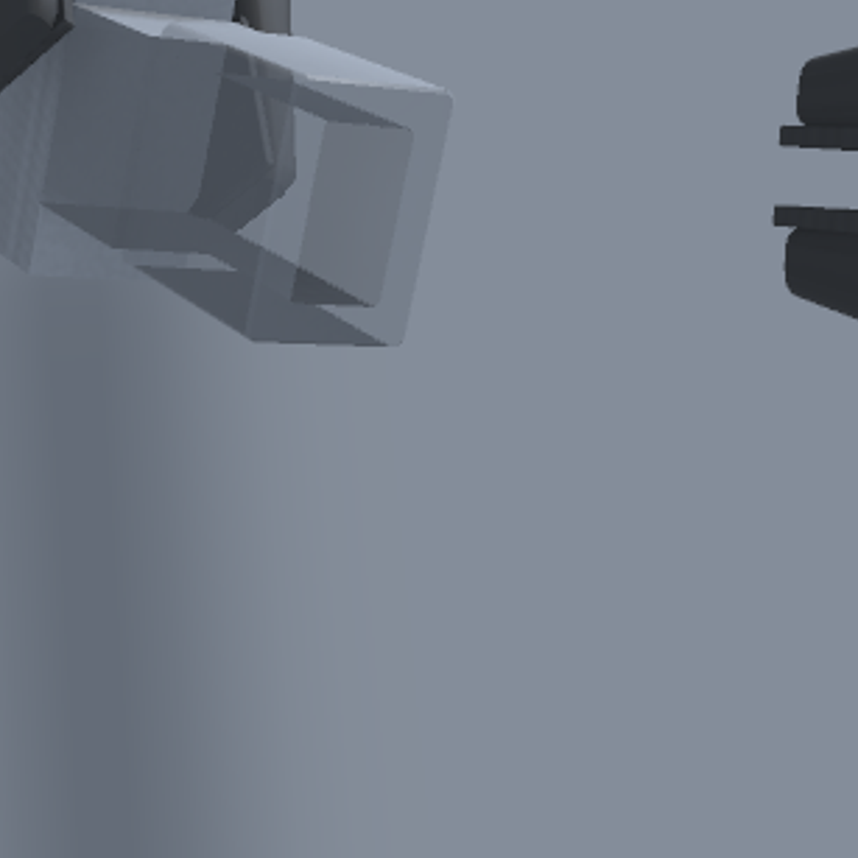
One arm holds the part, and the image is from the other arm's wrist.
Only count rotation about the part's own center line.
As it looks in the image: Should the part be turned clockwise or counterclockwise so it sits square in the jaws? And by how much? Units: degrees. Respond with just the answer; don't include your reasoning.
clockwise, 25.4 deg
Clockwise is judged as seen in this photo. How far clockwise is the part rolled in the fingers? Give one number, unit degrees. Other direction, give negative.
-25.4
